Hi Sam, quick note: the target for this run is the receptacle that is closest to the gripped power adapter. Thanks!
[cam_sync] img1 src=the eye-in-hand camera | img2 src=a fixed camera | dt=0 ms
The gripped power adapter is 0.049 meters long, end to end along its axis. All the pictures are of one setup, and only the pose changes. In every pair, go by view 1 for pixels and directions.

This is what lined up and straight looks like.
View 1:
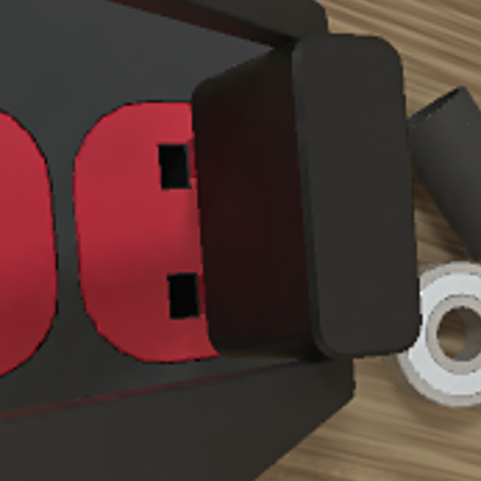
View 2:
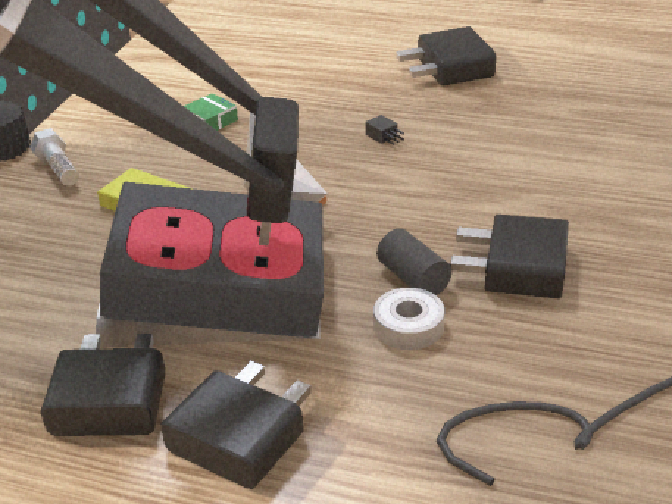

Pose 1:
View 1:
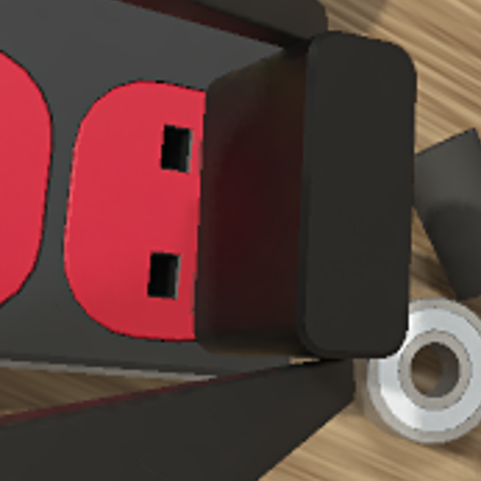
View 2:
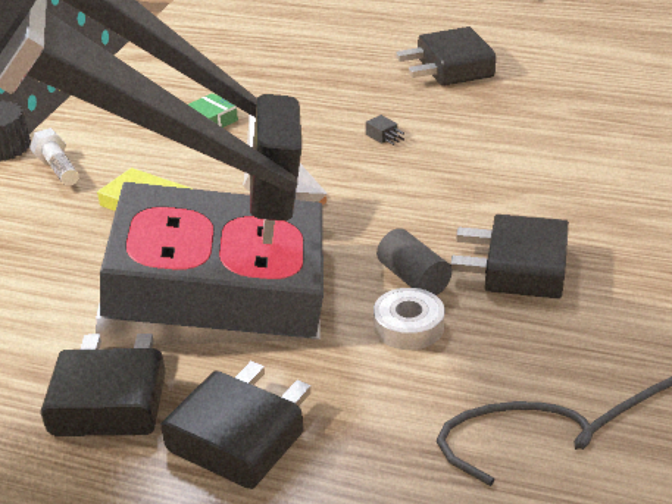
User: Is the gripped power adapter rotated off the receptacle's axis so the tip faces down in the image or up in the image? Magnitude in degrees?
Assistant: 1 degree down
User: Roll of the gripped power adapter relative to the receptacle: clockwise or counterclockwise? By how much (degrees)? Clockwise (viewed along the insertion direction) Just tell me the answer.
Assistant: 2 degrees counterclockwise
